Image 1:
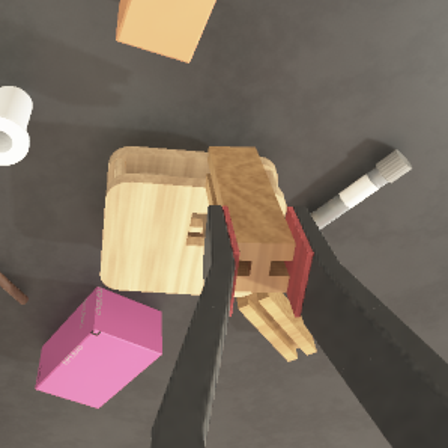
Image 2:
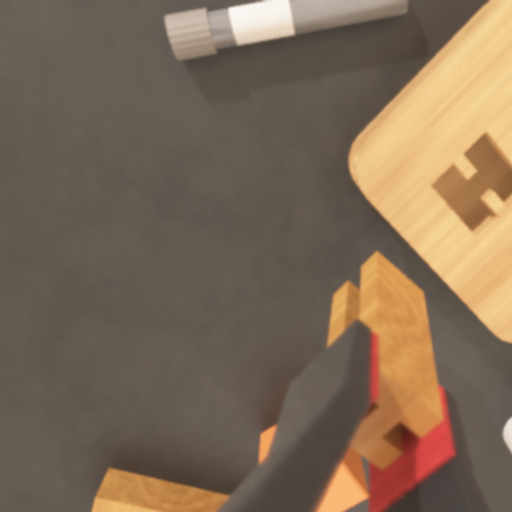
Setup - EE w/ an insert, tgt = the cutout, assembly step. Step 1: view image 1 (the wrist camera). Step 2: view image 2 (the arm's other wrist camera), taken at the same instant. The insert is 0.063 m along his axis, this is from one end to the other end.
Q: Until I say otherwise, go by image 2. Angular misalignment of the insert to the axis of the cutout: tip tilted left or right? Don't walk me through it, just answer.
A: Right
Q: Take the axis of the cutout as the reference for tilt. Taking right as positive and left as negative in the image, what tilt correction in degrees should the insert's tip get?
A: -7°
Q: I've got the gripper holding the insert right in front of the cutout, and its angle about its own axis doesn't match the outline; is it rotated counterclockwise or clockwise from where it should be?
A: It's rotated 4° counterclockwise from where it should be.
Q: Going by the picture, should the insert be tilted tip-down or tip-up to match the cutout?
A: tip-down
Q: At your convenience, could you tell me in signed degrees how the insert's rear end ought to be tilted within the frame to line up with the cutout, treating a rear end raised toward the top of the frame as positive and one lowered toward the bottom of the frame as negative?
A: +8°
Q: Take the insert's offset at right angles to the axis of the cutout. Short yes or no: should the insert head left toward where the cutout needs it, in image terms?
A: No
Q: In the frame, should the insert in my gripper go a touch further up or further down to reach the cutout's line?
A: up
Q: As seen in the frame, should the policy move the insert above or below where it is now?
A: Above
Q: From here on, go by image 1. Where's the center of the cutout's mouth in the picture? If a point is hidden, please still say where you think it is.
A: (211, 231)
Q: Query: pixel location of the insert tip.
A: (229, 167)
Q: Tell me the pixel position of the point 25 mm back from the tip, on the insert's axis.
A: (239, 200)
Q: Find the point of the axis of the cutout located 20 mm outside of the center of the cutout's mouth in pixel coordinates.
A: (215, 264)
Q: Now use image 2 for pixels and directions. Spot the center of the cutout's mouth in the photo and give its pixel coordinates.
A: (481, 186)
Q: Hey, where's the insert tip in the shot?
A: (378, 293)
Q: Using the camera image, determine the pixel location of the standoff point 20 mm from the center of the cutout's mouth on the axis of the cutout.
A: (503, 197)
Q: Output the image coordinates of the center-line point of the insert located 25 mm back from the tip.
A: (379, 334)
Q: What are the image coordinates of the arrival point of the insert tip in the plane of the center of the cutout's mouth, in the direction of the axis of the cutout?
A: (376, 288)
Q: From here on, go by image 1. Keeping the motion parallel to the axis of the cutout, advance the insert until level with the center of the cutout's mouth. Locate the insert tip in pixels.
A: (228, 159)
